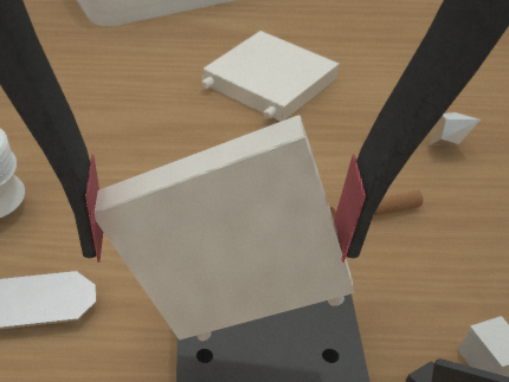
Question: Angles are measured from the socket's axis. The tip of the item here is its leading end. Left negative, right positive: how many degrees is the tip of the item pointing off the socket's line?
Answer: 25°

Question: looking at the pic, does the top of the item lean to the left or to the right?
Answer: left

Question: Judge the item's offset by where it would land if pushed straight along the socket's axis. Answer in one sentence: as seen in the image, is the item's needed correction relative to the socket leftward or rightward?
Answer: Its needed correction is rightward.

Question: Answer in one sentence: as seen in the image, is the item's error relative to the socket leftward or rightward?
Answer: Its error is leftward.

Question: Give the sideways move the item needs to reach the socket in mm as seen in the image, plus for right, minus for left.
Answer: +2.3 mm
